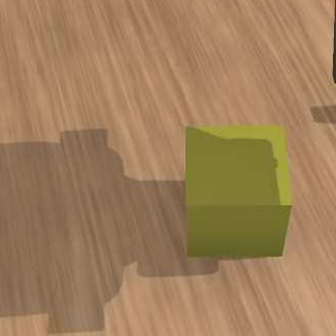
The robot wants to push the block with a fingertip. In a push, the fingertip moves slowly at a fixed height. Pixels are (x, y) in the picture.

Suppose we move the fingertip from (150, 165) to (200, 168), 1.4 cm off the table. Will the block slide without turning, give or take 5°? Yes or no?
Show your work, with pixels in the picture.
In the picture, it goes mostly right.
The center of mass is at (234, 192). Projected to the push's height, it's at (233, 205).
The push's line passes above the center of mass.
Pushing right, above the center of mass, turns it clockwise.
Answer: No
